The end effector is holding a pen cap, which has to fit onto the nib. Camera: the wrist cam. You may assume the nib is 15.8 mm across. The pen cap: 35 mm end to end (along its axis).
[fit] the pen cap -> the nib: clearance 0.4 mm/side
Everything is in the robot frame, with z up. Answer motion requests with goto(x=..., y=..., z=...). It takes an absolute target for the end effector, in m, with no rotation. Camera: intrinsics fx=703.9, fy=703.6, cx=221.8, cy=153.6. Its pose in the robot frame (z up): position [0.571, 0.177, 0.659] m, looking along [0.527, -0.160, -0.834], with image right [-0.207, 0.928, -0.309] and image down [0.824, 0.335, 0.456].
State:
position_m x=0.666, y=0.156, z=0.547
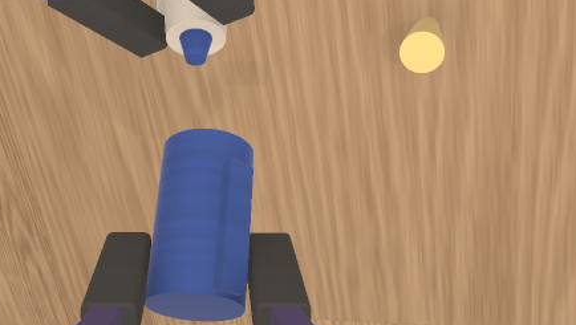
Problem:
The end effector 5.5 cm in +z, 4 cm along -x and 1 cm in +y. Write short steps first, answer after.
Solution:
Now at x=0.666, y=0.156, z=0.547
Move by x=-0.040, y=0.010, z=0.055
x: 0.666 - 0.040 = 0.626
y: 0.156 + 0.010 = 0.166
z: 0.547 + 0.055 = 0.602
Answer: goto(x=0.626, y=0.166, z=0.602)
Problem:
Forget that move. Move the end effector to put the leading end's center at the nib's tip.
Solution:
goto(x=0.655, y=0.144, z=0.529)
